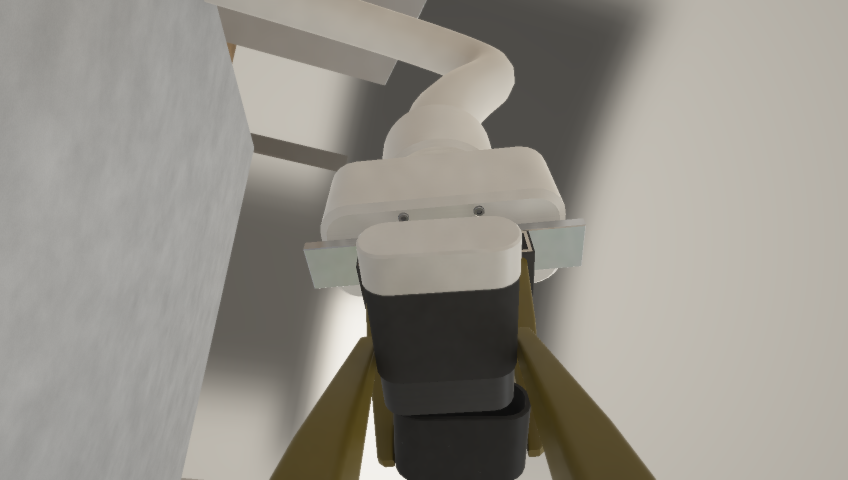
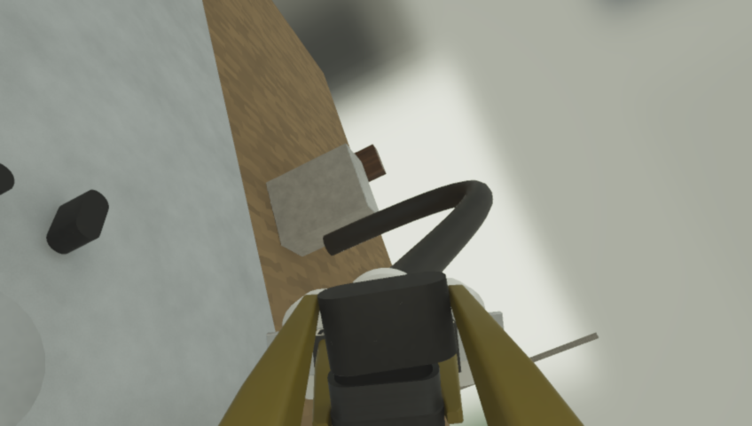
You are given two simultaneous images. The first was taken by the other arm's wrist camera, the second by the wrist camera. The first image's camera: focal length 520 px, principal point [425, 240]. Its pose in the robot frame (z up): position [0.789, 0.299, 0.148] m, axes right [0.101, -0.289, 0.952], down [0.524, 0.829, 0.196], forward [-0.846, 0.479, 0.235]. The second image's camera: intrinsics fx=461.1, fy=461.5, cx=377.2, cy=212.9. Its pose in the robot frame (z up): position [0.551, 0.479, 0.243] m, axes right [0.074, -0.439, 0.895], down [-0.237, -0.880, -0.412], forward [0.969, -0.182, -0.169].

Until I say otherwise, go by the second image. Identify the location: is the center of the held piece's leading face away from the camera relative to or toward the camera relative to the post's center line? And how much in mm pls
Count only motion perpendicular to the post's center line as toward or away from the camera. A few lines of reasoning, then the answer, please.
The second image: leading end at [393, 358], post at [383, 371]
The first image: leading end at [461, 398], post at [448, 392]
Let g be the gap along the axis, d the offset away from the second image's camera, and s the offset to the right in the second image
s ≈ 3.7 mm
In the second image it looks 3.6 mm out along the axis: 0.85 g + 0.53 d - 0.01 s = 3.6
In the first image it looks 1.7 mm out along the axis: 0.66 g + 0.75 d + 0.01 s = 1.7
Solving: g = 6.4 mm, d = -3.4 mm
=> Toward, 3.4 mm
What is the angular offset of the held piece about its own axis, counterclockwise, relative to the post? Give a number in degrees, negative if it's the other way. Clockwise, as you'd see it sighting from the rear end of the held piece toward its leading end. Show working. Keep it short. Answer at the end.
Across its leading end, its midline runs from [330, 368] to [456, 348]
Matched to the post, that would run from [330, 368] to [456, 348]
So it's rolled about 0°
=> 0
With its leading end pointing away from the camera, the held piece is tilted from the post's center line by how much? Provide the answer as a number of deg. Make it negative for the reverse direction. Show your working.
If it were straight, the held piece would be seen about 59° from end-on
It's seen about 68° from end-on
Its rear end leans 68 - 59 = 9° away from the camera, so its leading end points toward the camera
=> -9
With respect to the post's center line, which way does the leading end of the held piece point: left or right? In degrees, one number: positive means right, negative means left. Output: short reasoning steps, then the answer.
Leading end at [393, 358]
20 mm back along its center line: [383, 297]
If it were straight, that would be at [388, 300]
The difference has a component of 4.0 px left
At about 3.19 px/mm, that's 4.0 / 3.19 = 1.3 mm
Its rear end leans asin(1.3 / 20) = 4° that way, so its leading end points right
=> 4
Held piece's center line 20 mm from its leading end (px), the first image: [460, 449]
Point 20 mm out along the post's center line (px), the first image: [451, 437]
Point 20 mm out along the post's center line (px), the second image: [377, 315]
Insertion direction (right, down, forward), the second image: [0.09, 0.97, 0.23]
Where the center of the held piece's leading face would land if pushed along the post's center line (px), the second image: [395, 376]
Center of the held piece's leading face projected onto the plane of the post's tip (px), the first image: [460, 383]
